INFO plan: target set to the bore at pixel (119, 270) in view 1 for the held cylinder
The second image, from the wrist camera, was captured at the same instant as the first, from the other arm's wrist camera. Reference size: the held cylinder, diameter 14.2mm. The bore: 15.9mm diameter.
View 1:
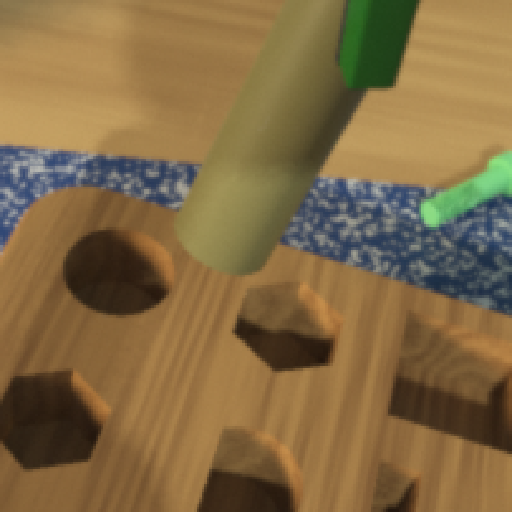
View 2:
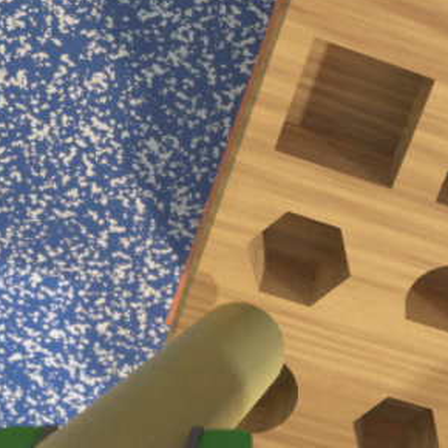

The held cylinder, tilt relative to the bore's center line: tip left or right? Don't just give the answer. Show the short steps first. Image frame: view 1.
Tip at (221, 239)
30 mm back along its center line: (317, 64)
If it were straight, that would be at (259, 75)
The difference has a component of 57.8 px right
At about 8.26 px/mm, that's 57.8 / 8.26 = 7.0 mm
Its tail end leans asin(7.0 / 30) = 13° that way, so its tip points left
Answer: Left

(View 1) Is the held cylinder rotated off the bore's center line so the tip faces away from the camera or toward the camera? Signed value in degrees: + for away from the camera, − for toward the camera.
-12

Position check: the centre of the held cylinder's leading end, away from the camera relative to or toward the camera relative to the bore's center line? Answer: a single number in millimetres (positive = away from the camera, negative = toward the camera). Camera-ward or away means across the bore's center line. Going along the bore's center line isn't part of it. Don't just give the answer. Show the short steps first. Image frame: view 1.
View 1: tip at (221, 239), bore at (119, 270)
View 2: tip at (238, 348), bore at (248, 392)
Let g be the gap along the axis, d the offset away from view 1's camera, and s the offset to the right in view 1
s ≈ 13.4 mm
In view 1 it looks 5.9 mm out along the axis: 0.62 g + 0.78 d - 0.06 s = 5.9
In view 2 it looks -3.0 mm across the axis (right is positive): -1.0 d - 0.08 s = -3.0
Solving: g = 8.4 mm, d = 1.9 mm
Answer: 1.9

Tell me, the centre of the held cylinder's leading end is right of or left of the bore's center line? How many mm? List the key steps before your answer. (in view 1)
Tip at (221, 239), bore at (119, 270)
Gap along the axis ≈ 8.2 mm
Pushed straight in, it lands at (213, 275)
Its miss has a component of 93.4 px right
Scale that way ≈ 6.98 px/mm
Offset = 93.4 / 6.98 = 13.4 mm
Answer: Right, 13.4 mm
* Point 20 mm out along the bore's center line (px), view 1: (131, 174)
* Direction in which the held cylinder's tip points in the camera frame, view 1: [-0.41, 0.74, 0.53]
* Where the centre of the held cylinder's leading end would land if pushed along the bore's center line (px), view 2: (247, 318)

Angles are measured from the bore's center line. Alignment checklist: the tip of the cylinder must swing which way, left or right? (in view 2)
left

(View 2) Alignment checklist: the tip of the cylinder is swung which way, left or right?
right
